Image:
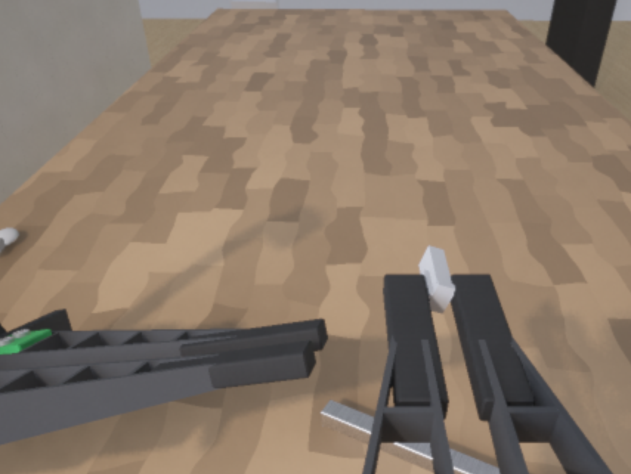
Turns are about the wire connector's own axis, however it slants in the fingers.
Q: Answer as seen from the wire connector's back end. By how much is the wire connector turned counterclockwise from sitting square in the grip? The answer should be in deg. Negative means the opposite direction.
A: -18

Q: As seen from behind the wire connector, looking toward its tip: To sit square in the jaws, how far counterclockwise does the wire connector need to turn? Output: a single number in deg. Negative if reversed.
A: +18

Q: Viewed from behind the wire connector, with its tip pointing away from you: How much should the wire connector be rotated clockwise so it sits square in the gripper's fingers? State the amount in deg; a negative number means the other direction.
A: -18
